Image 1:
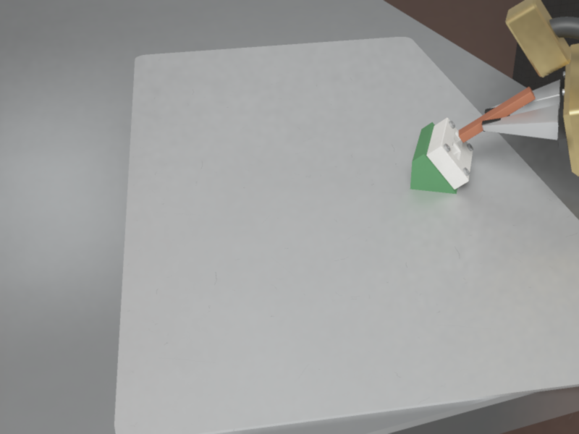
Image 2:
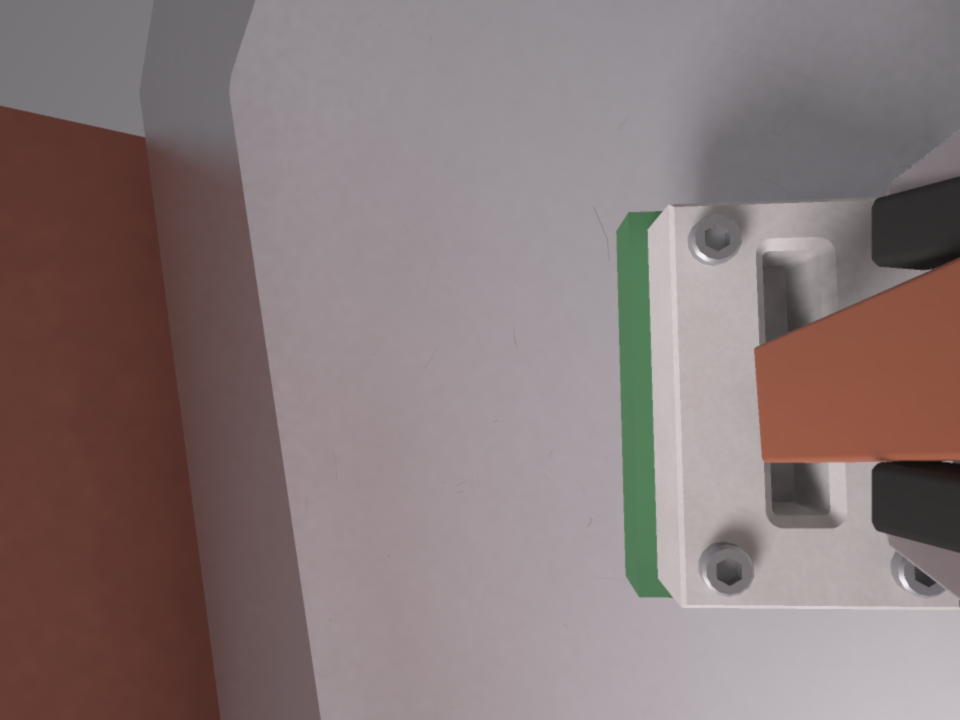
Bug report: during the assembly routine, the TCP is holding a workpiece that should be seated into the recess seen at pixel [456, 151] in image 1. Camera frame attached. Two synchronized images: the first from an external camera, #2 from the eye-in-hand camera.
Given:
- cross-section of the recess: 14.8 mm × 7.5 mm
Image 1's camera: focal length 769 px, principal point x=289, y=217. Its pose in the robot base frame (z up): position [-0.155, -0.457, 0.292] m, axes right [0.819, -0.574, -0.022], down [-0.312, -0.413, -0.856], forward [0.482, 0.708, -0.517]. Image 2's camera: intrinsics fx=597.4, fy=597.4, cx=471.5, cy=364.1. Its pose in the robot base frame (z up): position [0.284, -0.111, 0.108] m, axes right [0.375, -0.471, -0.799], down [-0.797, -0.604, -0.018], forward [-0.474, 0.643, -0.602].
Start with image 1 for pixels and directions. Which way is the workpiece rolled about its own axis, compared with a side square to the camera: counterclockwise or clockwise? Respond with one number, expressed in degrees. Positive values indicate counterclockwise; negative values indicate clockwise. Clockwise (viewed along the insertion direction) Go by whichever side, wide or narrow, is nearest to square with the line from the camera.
+17
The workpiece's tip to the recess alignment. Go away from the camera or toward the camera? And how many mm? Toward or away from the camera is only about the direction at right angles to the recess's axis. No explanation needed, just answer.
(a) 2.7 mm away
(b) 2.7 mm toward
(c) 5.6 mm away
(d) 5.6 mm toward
d
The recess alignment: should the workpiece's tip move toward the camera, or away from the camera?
Toward
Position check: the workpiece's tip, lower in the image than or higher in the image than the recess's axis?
Higher
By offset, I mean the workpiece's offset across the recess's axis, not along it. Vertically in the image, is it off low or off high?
High
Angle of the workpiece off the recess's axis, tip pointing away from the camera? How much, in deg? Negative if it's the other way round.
-8
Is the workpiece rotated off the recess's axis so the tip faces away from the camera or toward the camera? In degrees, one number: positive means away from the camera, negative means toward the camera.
-8
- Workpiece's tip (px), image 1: x=460, y=136
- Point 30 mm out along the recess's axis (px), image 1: x=489, y=130
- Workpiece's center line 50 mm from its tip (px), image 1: x=518, y=101
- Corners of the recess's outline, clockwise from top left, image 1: x=454, y=143, x=459, y=150, x=458, y=159, x=452, y=151
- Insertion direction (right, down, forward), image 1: [-0.72, 0.47, 0.51]
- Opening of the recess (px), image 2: x=804, y=461
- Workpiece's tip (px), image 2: x=784, y=403
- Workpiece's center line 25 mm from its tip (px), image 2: x=942, y=370
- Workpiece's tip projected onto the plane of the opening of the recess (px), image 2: x=759, y=402
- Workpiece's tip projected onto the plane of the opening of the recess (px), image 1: x=452, y=141
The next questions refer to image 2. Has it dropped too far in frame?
No
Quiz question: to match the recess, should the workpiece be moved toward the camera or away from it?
Away from it
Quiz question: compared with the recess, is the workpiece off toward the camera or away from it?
Toward it
